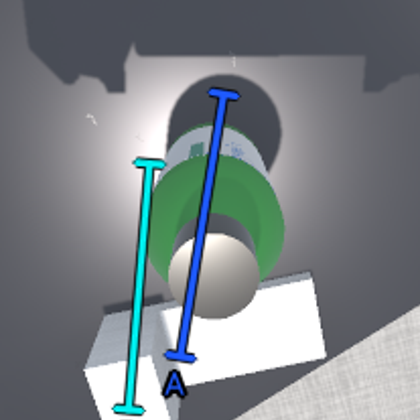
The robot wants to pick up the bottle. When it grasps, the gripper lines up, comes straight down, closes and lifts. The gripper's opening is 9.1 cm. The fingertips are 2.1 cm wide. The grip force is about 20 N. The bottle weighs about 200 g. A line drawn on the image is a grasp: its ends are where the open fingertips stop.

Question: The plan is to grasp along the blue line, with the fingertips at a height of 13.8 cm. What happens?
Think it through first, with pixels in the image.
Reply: Open fingertips: (180, 356) and (223, 94)
Way in: clear.
The fingers overlap it by 2.2 cm from their tips.
Width at the pads: 2.7 cm
Once gripped, the pads press on it head-on.
Weight: about 200 g
Center of mass: (213, 204), 0.6 cm horizontally from the middle of where it's gripped
The pads can hold that.
Answer: It's held firmly, and lifts cleanly.
